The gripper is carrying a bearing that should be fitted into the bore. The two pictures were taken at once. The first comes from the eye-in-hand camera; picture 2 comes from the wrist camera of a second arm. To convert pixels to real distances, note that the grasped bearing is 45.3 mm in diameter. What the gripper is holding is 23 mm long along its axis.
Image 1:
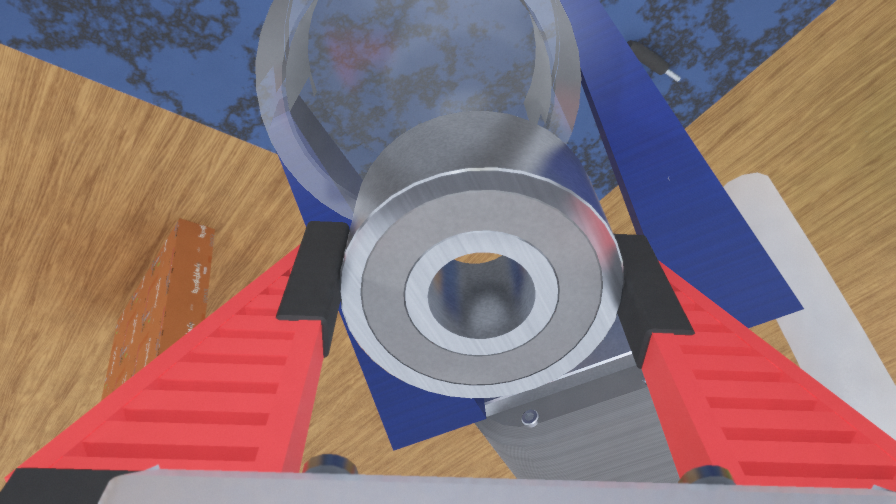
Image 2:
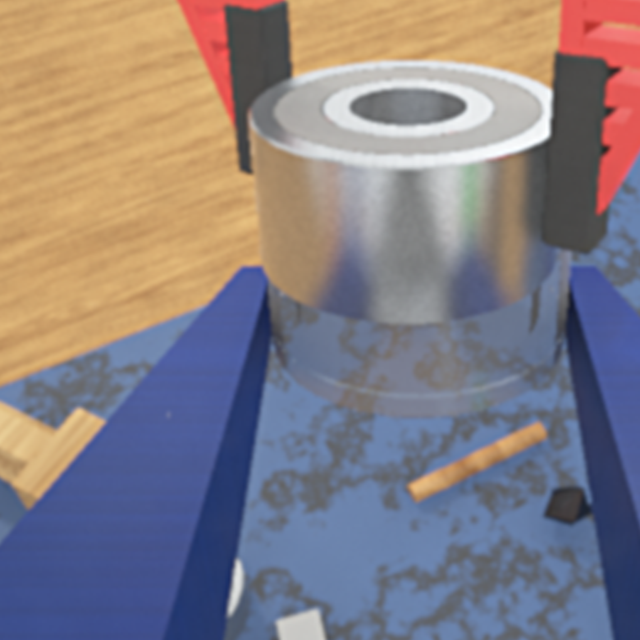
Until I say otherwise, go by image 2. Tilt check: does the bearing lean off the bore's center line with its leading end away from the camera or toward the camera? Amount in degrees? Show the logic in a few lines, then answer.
If it were straight, the bearing would be seen about 63° from end-on
It's seen about 63° from end-on
Its back end leans 63 - 63 = 0°
So: 0°

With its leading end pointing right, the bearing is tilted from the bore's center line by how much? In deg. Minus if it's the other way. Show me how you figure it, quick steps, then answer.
Leading end at x=409, y=246
20 mm back along its center line: x=408, y=122
If it were straight, that would be at x=408, y=122
The difference has a component of 0.0 px left
At about 6.93 px/mm, that's 0.0 / 6.93 = 0.0 mm
Its back end leans asin(0.0 / 20) = 0° that way
So: 0

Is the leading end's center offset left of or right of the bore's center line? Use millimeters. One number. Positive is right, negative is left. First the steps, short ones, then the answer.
Leading end at x=409, y=246, bore at x=418, y=194
Gap along the axis ≈ 2.9 mm
Pushed straight in, it lands at x=409, y=262
Its miss has a component of 9.2 px left
Scale that way ≈ 5.97 px/mm
Offset = 9.2 / 5.97 = 1.5 mm
So: -1.5

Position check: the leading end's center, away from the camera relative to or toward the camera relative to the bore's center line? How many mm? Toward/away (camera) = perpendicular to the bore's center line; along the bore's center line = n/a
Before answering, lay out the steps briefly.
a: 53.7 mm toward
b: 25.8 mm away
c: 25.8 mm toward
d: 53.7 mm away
Image 2: leading end at x=409, y=246, bore at x=418, y=194
Image 1: leading end at x=475, y=225, bore at x=419, y=97
Let g be the gap along the axis, d the offset away from image 2's camera, and s the offset to the right in image 2
s ≈ -1.5 mm
In image 2 it looks -7.9 mm out along the axis: 0.91 g + 0.41 d = -7.9
In image 1 it looks 22.4 mm out along the axis: 0.33 g - 0.8 d - 0.5 s = 22.4
Solving: g = 3.0 mm, d = -25.8 mm
So: c
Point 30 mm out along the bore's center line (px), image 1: x=412, y=174
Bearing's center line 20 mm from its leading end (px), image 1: x=480, y=288
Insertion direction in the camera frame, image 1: [-0.01, -0.54, 0.84]
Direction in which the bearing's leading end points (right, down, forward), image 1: [-0.01, -0.54, 0.84]
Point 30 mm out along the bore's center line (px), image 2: x=418, y=28
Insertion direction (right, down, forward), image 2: [0.00, 0.89, 0.46]
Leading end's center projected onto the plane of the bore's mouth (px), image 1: x=474, y=217
